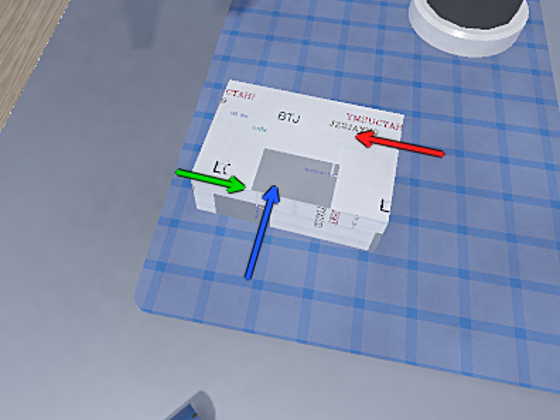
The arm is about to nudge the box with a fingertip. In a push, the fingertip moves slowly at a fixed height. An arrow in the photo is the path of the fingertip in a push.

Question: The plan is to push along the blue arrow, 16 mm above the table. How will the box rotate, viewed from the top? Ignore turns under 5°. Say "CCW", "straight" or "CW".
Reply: CW
